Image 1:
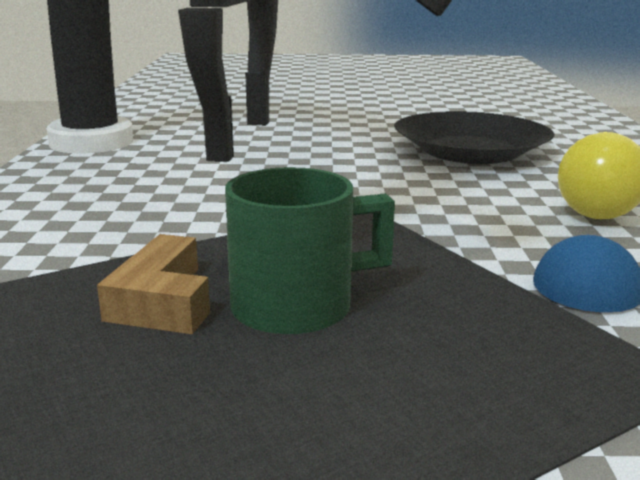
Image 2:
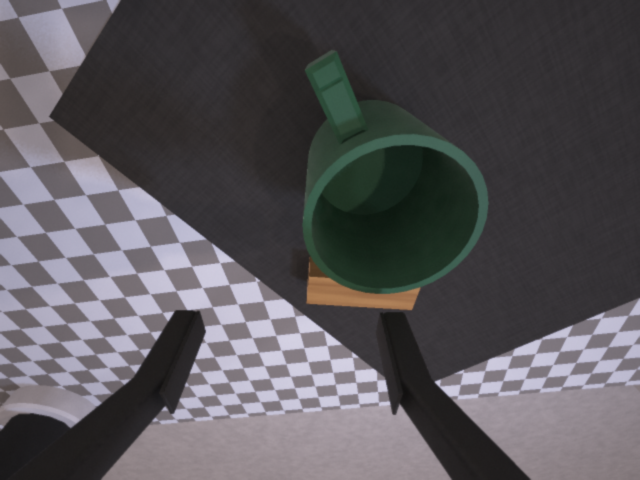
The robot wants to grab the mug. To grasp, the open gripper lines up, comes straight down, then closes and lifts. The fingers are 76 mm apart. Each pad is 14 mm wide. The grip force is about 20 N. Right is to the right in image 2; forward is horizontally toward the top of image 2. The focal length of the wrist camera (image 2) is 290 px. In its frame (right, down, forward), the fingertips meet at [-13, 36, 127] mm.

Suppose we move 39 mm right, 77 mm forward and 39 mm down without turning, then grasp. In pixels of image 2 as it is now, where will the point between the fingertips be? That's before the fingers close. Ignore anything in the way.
[385, 116]

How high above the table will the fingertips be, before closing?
52 mm

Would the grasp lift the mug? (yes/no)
yes
